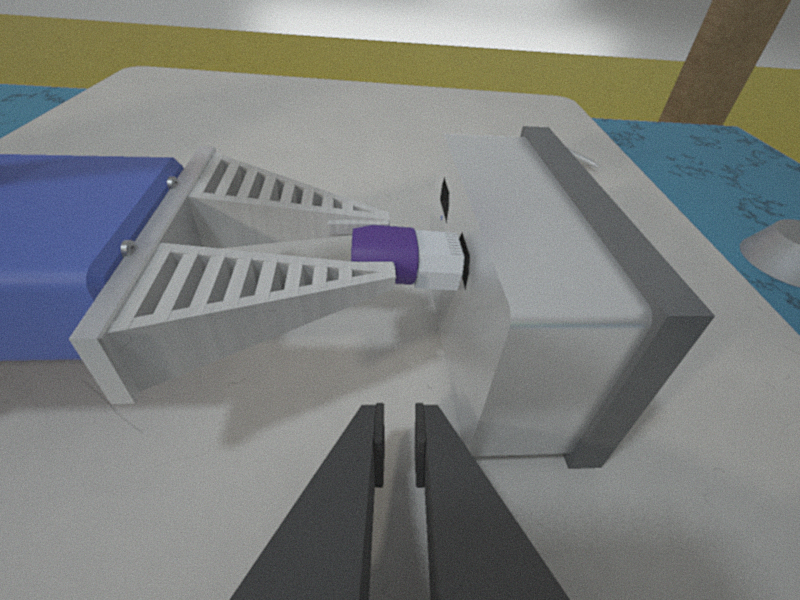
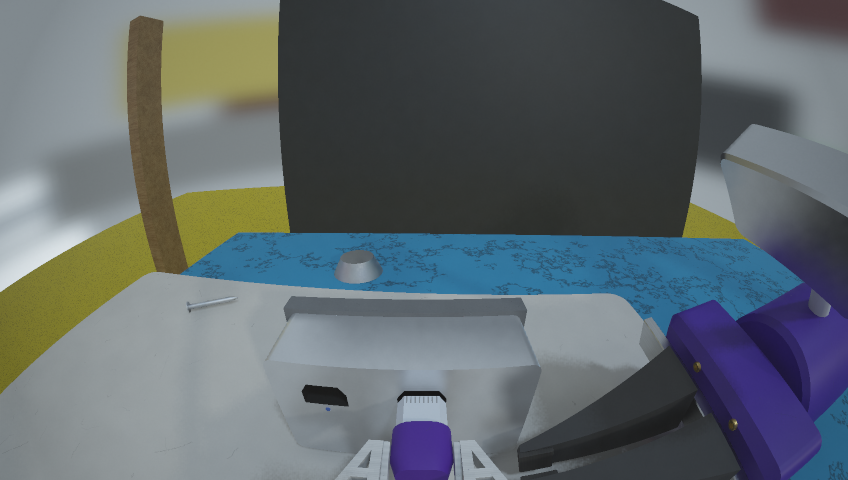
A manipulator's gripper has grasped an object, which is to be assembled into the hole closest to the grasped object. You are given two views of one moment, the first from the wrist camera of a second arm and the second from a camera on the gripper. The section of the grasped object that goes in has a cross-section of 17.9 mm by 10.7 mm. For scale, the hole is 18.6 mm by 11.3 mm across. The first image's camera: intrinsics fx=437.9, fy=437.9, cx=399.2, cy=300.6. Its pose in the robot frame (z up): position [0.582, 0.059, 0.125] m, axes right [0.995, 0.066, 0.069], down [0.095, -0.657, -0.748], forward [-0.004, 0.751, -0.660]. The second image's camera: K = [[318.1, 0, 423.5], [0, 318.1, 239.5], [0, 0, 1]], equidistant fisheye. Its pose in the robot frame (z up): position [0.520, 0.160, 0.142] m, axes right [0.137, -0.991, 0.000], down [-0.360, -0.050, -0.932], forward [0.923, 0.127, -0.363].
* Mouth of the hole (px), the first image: (463,258)
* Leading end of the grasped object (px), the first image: (456,258)
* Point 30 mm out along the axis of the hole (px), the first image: (366,256)
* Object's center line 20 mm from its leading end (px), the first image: (393,254)
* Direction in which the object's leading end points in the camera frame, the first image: [0.99, 0.05, 0.14]
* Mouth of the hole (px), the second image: (421,400)
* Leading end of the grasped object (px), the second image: (421,405)
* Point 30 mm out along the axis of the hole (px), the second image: (421,468)
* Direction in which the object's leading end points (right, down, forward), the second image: [0.00, -0.31, 0.95]
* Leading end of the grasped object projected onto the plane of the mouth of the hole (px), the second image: (421,401)
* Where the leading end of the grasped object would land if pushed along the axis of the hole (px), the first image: (462,258)
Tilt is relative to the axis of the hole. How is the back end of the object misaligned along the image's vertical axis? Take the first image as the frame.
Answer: Tilted up
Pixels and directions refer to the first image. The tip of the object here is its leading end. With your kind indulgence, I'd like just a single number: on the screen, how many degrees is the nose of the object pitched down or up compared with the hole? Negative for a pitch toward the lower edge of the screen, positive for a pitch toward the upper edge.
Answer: -3°
